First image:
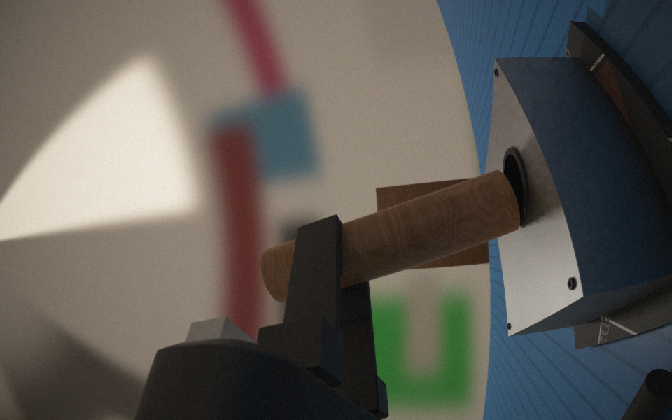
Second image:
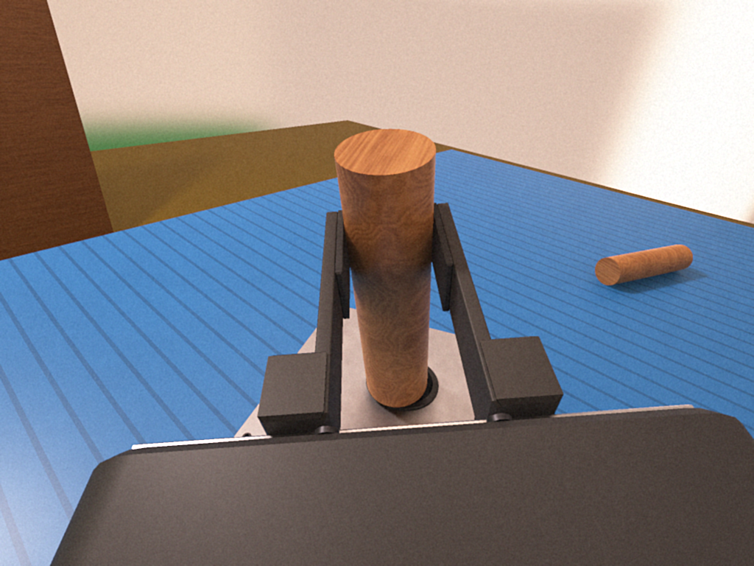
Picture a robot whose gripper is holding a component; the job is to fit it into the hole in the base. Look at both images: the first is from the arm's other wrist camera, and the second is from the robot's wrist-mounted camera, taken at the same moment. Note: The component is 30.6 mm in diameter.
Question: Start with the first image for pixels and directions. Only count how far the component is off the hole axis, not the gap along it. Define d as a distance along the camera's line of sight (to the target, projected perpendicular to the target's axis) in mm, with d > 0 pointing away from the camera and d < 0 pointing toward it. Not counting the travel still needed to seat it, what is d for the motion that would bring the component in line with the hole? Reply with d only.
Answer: 1.4

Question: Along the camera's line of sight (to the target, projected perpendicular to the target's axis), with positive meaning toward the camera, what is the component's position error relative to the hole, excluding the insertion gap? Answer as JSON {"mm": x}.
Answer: {"mm": 1.4}

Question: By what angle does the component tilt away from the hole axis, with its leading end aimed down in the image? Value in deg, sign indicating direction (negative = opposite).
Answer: -13.5

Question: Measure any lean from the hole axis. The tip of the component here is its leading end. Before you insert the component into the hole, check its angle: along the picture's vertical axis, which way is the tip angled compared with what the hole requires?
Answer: Up

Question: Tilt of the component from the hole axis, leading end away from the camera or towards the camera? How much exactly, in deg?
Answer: 4.1 deg away

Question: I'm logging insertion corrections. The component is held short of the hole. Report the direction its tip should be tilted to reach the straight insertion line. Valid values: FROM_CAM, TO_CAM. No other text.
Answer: TO_CAM
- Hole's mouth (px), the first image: (512, 187)
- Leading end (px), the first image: (505, 200)
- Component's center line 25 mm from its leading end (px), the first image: (459, 217)
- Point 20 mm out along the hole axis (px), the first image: (474, 190)
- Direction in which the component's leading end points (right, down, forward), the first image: [0.92, -0.32, -0.24]
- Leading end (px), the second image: (396, 379)
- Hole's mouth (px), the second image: (402, 379)
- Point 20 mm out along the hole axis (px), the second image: (406, 350)
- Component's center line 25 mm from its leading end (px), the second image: (395, 349)
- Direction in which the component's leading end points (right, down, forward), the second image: [0.06, 0.73, 0.68]
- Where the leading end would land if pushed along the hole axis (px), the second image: (395, 386)
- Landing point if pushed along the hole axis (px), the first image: (514, 199)
